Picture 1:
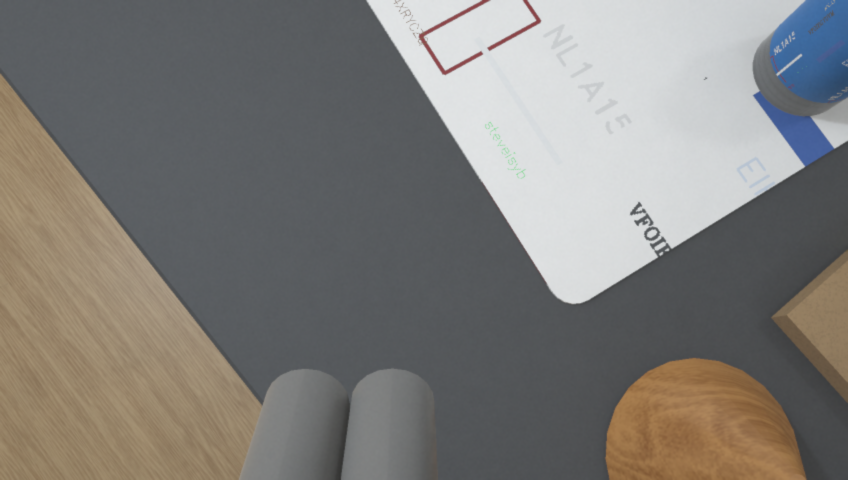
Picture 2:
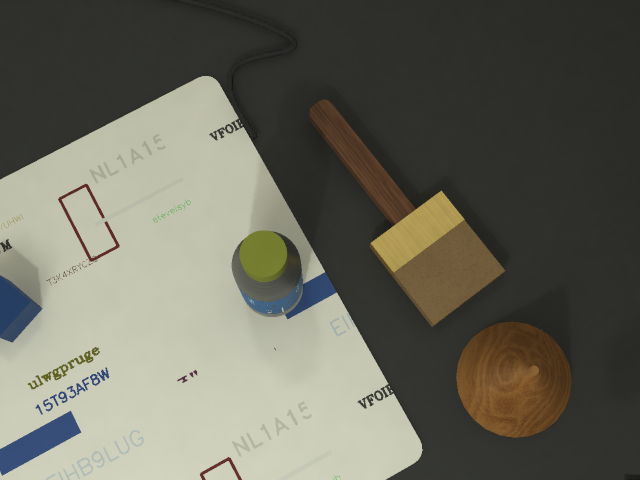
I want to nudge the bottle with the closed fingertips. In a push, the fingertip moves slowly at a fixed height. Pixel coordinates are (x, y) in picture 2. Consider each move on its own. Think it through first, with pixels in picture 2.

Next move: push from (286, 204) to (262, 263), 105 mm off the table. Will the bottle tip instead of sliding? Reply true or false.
Center of mass: (268, 273)
The push is 105 mm up, and the edge of the base is 21 mm past the center of mass.
Tipping takes table friction over about 0.2, and most tables have more.
Answer: true

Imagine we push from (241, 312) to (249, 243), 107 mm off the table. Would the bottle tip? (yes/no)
Center of mass: (268, 273)
The push is 107 mm up, and the edge of the base is 21 mm past the center of mass.
Tipping takes table friction over about 0.2, and most tables have more.
Answer: yes

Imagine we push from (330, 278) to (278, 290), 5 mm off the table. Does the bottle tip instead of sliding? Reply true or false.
Center of mass: (268, 273)
The push is 5 mm up, and the edge of the base is 22 mm past the center of mass.
Tipping takes table friction over about 4.4, and most tables have less.
Answer: false
